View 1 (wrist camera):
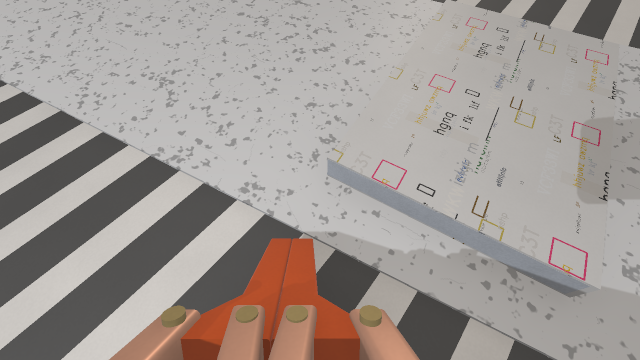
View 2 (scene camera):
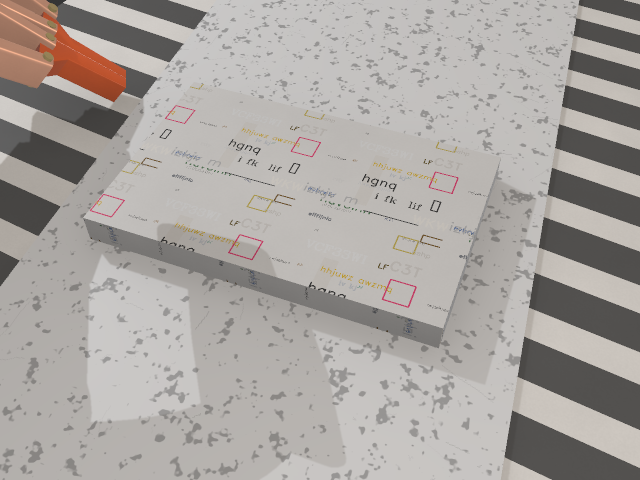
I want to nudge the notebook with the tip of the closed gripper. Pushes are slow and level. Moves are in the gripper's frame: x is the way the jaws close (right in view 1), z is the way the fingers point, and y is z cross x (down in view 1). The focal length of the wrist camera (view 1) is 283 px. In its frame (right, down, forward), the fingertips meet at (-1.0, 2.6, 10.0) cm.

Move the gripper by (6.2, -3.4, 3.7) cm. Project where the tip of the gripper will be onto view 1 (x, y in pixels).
(436, 142)

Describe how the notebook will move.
It slides along with almost no turn.
